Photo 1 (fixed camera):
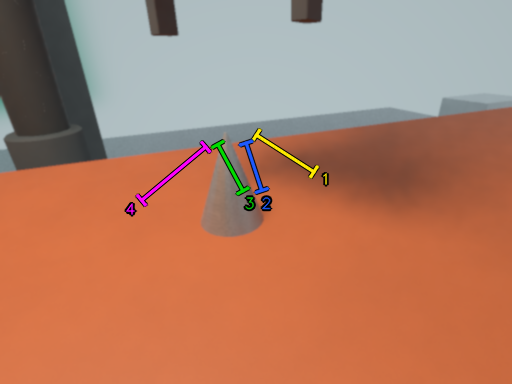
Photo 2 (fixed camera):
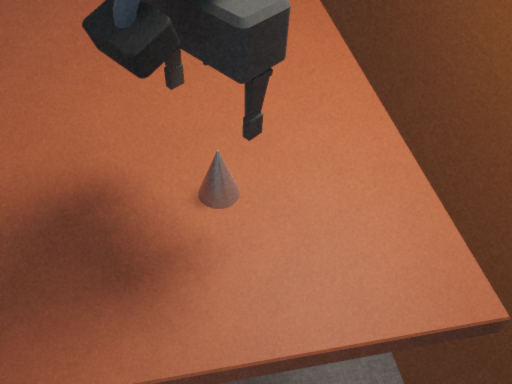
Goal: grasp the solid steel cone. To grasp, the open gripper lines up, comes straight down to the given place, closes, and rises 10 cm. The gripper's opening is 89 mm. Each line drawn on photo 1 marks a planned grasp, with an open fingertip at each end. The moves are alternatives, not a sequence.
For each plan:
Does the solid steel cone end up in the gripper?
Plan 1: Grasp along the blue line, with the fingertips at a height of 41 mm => No
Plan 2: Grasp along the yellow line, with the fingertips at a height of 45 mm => No
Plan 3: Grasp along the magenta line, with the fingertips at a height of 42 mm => No
